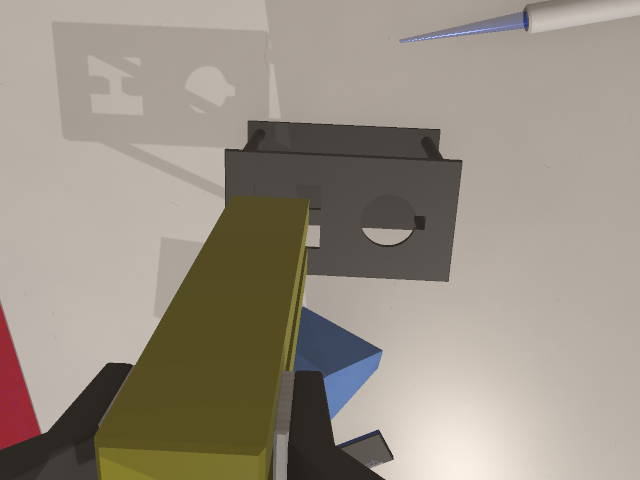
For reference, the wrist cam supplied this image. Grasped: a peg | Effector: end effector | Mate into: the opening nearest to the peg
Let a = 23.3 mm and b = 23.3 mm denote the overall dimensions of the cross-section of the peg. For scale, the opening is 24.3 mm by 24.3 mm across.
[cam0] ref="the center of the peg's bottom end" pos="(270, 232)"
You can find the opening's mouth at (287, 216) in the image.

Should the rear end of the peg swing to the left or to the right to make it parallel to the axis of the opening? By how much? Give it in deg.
left, 0.1°
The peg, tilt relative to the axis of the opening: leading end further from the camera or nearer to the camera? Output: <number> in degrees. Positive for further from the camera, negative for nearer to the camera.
0.0
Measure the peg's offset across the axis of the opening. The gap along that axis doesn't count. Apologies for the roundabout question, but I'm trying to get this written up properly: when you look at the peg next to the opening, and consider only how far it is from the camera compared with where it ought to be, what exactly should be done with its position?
Move it farther from the camera
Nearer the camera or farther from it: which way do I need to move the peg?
Farther from it.
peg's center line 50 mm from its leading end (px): (247, 304)
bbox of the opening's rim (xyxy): [253, 182, 321, 249]
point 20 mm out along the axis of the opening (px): (282, 235)
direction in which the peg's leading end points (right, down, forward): [0.03, -0.34, 0.94]
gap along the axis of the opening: 36.3 mm
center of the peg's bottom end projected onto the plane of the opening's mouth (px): (281, 198)
